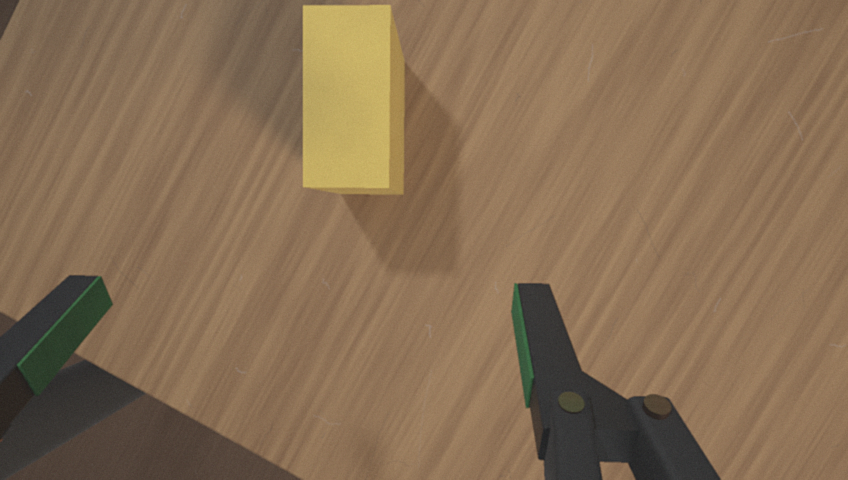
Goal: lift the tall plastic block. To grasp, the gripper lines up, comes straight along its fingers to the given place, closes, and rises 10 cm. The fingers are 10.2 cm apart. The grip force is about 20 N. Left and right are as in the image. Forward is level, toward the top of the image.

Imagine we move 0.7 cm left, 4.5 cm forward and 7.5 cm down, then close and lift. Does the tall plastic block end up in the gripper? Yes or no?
Yes

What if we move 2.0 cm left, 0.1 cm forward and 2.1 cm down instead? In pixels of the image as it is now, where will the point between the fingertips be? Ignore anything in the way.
(256, 279)

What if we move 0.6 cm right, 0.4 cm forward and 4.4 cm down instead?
(359, 260)

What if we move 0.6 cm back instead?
(307, 316)

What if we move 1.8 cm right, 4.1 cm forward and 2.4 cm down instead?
(389, 140)
